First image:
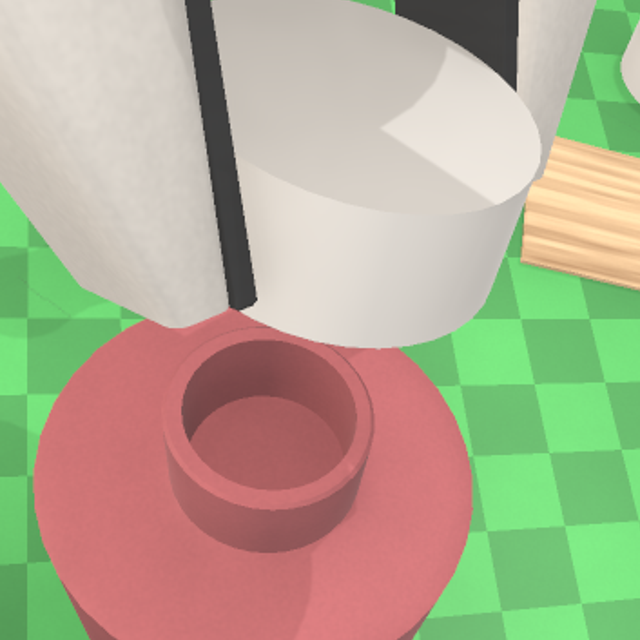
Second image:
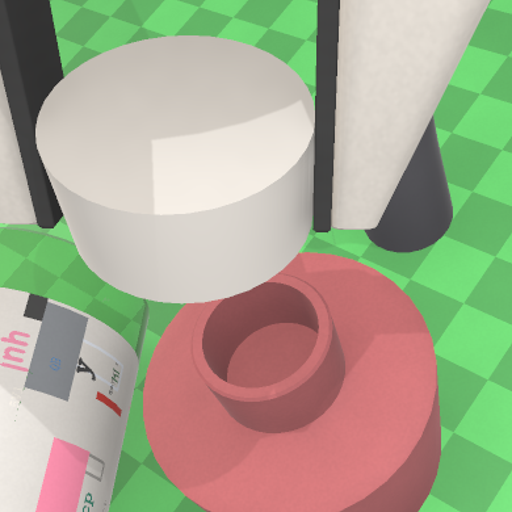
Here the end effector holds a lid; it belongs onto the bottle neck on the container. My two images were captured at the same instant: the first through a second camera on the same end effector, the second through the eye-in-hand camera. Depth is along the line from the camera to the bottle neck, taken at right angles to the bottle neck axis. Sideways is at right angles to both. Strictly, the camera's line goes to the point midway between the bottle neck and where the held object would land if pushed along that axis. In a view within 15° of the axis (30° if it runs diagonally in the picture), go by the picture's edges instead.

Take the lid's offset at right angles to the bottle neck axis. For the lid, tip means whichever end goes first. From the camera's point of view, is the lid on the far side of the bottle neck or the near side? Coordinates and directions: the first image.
The near side
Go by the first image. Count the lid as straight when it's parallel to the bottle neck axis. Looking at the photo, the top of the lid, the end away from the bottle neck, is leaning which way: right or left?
right
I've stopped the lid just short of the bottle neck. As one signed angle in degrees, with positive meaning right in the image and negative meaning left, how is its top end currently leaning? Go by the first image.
3°
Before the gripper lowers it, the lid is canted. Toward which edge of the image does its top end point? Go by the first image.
Right
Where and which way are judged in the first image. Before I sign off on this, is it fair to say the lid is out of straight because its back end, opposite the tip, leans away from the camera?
Yes
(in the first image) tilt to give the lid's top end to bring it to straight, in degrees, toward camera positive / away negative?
+14°
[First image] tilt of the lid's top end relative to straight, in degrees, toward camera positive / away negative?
-14°
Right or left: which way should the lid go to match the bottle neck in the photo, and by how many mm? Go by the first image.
Left, 5.0 mm
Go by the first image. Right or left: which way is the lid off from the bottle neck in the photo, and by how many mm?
Right, 5.0 mm
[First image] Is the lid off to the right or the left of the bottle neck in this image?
The right
